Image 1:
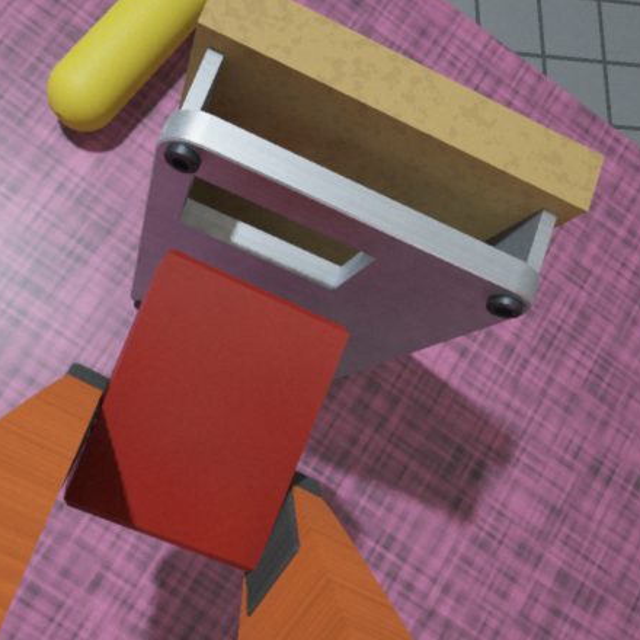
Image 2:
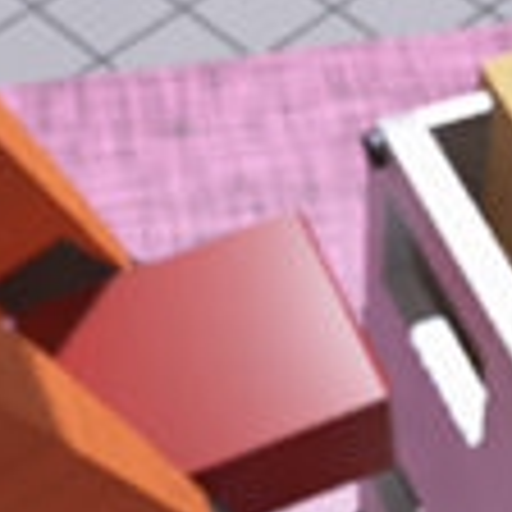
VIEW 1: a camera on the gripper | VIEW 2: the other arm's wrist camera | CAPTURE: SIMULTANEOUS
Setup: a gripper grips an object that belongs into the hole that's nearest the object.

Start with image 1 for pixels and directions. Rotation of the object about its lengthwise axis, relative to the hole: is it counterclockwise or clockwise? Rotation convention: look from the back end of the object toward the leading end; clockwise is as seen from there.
clockwise
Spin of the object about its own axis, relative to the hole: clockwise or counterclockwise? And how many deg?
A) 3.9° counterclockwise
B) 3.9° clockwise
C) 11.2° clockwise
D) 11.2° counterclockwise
B
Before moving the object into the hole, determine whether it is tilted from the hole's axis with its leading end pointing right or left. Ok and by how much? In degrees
right, 0.7°
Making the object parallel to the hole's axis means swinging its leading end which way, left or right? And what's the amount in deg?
left, 0.7°
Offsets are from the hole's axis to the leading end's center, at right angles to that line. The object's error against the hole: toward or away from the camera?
Toward
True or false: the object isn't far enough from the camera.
True
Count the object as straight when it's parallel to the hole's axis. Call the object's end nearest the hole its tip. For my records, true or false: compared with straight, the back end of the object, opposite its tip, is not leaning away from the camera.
False
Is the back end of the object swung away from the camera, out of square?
Yes
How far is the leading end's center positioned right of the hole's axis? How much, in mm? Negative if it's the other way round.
0.2
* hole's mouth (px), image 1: [269, 238]
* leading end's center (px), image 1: [248, 295]
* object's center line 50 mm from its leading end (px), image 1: [153, 524]
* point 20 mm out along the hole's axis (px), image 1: [235, 324]
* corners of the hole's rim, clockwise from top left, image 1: [192, 174], [376, 258], [332, 290], [178, 221]
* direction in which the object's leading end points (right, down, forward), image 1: [0.38, -0.92, 0.06]
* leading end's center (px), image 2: [350, 334]
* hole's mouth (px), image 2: [429, 317]
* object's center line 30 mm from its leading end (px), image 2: [176, 402]
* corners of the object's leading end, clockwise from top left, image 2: [303, 214], [391, 389], [397, 455], [314, 286]
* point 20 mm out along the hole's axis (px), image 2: [315, 353]
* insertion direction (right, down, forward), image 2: [0.94, -0.28, 0.21]
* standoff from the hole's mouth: 14.0 mm
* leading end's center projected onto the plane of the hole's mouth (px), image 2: [430, 309]
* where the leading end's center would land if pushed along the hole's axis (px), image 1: [272, 235]
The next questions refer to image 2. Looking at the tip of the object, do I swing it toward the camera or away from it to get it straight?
Away
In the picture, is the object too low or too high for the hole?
It's too high in the picture.
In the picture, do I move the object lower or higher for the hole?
Move it lower in the picture.
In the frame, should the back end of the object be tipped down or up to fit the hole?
up
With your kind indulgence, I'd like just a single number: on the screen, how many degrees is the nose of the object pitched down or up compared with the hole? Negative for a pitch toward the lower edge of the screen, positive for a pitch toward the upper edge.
+3.8°
